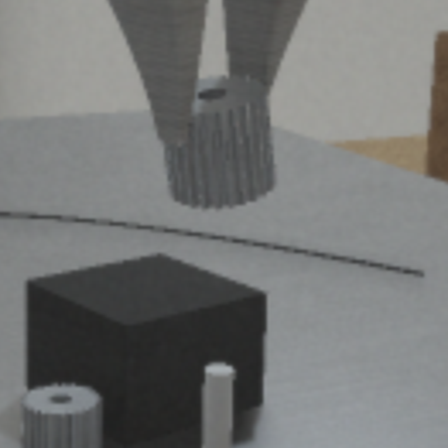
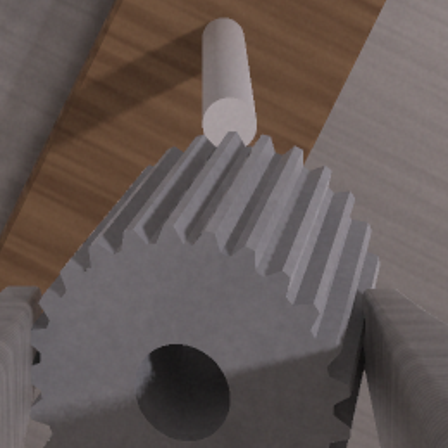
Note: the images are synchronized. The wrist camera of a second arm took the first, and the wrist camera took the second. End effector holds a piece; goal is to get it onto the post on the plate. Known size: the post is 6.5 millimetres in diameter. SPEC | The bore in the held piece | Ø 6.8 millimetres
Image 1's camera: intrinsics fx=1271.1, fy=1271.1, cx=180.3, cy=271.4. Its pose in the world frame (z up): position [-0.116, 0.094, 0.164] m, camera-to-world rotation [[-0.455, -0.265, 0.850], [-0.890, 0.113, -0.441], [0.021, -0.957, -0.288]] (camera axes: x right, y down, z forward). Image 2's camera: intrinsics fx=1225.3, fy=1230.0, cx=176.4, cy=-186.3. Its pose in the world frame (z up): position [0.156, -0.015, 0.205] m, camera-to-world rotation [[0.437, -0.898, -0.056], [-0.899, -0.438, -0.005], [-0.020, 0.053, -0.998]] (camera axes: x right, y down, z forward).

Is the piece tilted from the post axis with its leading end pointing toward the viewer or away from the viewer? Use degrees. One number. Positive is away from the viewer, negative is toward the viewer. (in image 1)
11
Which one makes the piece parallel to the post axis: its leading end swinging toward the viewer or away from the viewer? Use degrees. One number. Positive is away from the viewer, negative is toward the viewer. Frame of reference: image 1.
-11
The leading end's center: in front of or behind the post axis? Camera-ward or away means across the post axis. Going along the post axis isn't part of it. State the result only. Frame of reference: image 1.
Behind
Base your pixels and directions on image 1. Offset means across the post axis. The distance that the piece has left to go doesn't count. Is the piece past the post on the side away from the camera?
Yes
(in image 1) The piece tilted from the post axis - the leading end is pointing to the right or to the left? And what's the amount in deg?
Right, 7°
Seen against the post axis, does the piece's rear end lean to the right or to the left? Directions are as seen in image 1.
Left
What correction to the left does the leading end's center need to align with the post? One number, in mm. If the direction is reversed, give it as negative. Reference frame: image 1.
-0.5
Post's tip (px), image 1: [219, 369]
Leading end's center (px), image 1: [222, 186]
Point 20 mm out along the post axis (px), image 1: [221, 284]
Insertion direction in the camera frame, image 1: [-0.02, 0.96, 0.29]
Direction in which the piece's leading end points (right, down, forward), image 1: [0.12, 0.88, 0.46]
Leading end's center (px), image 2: [243, 265]
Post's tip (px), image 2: [229, 124]
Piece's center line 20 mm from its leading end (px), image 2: [186, 384]
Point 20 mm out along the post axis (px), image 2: [234, 184]
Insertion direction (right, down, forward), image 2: [0.02, -0.05, 1.00]
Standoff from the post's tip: 41.9 mm
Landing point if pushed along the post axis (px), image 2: [231, 118]
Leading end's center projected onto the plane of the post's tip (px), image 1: [216, 368]
